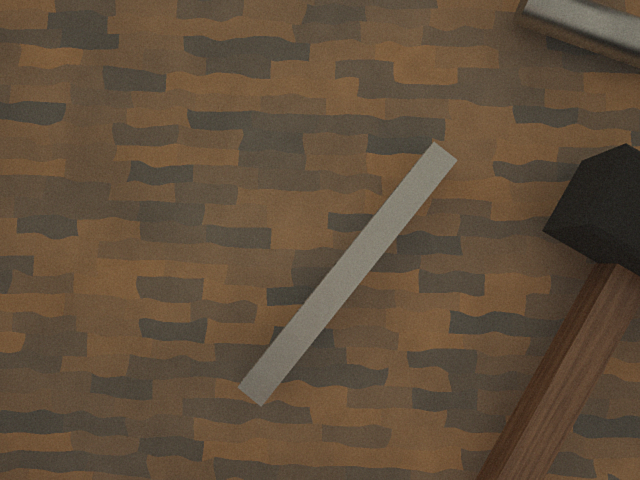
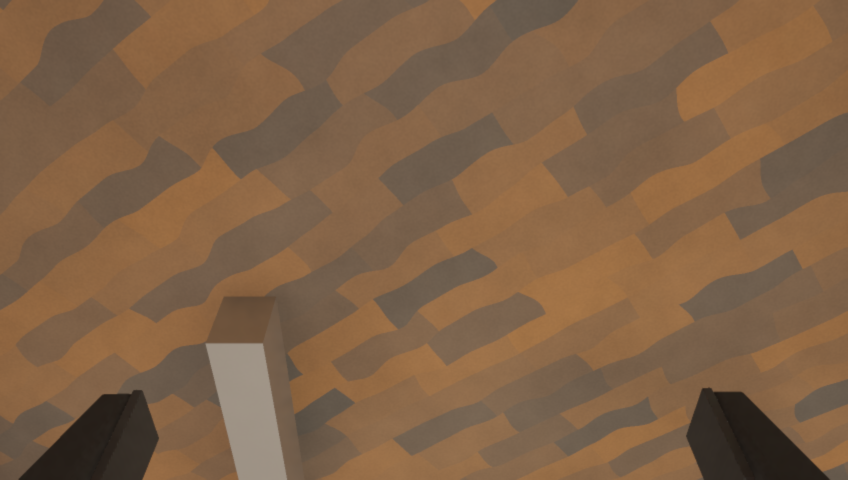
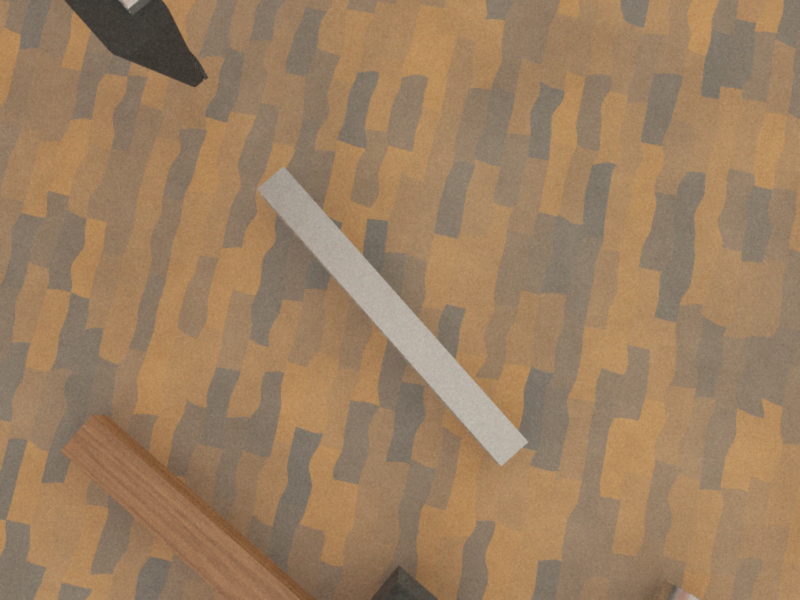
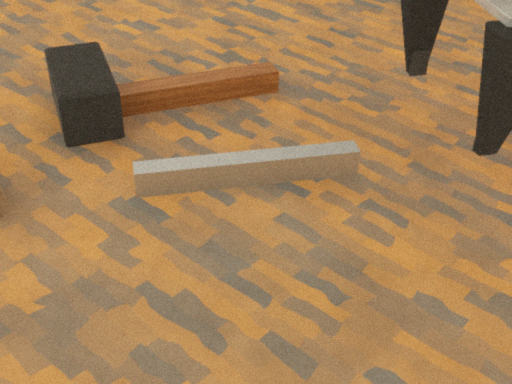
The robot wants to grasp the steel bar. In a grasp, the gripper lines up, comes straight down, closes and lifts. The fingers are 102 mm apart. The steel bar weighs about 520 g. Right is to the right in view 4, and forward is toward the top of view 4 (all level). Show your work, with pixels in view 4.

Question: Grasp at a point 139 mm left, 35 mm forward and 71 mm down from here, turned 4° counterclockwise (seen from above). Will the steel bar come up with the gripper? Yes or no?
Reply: Open fingertips: [228, 130] and [263, 200]
Their height above the table: 12 mm
Way in: clear.
The fingers overlap it by 10 mm from their tips.
Width at the pads: 17 mm
Once gripped, the pads press on it head-on.
Weight: about 520 g
Center of mass: [248, 168], 1 mm horizontally from the middle of where it's gripped
The pads can hold that.
Answer: Yes
